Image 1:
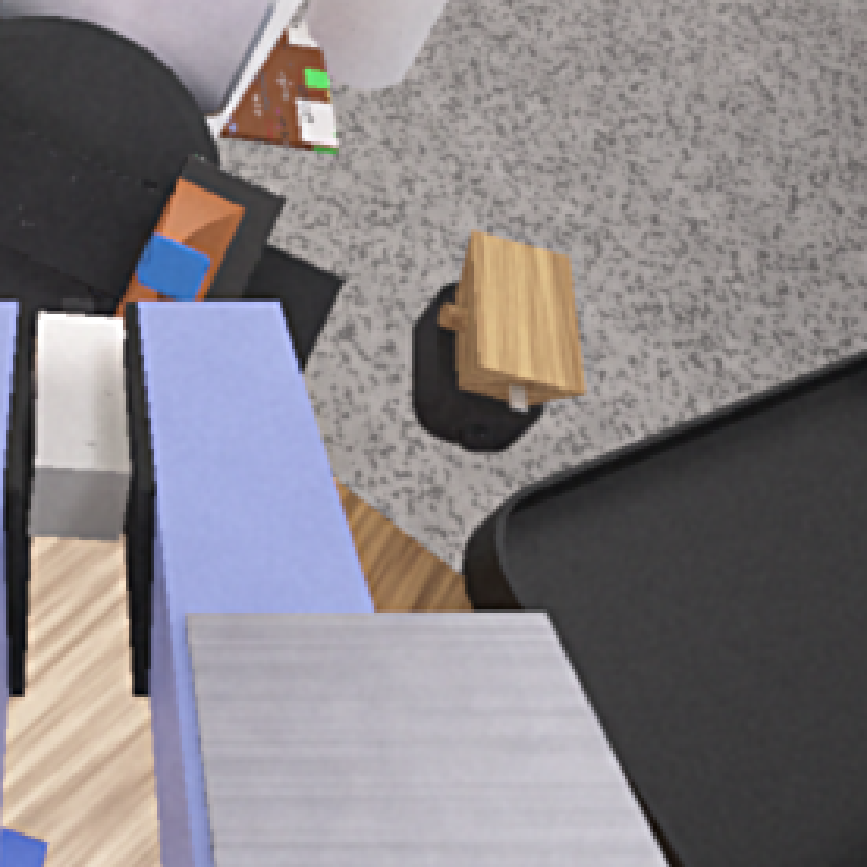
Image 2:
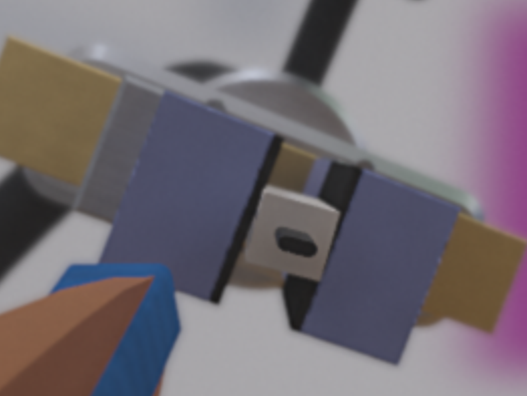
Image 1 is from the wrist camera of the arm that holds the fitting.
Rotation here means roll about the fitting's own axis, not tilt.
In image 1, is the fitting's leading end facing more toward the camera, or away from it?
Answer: away

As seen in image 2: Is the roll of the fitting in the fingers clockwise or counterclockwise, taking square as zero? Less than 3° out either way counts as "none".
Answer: counterclockwise
